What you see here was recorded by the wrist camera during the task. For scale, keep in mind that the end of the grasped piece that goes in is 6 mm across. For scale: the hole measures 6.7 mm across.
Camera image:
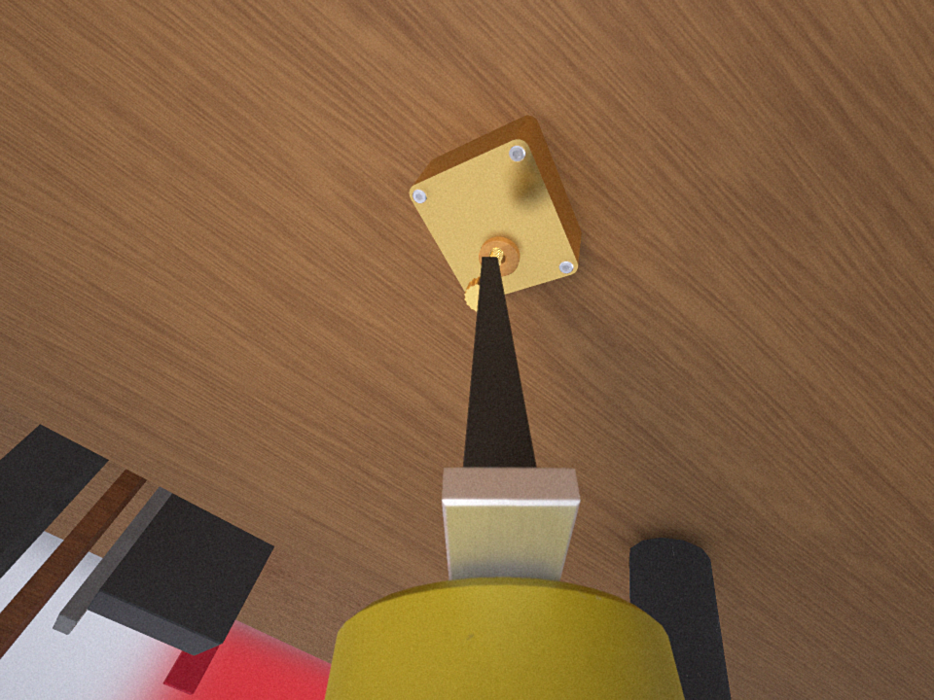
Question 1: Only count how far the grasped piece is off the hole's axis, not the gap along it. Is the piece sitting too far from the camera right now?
No

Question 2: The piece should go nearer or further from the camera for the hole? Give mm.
Further, 18.0 mm.

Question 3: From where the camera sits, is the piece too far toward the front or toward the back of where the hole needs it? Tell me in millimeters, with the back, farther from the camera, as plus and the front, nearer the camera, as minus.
-18.0 mm
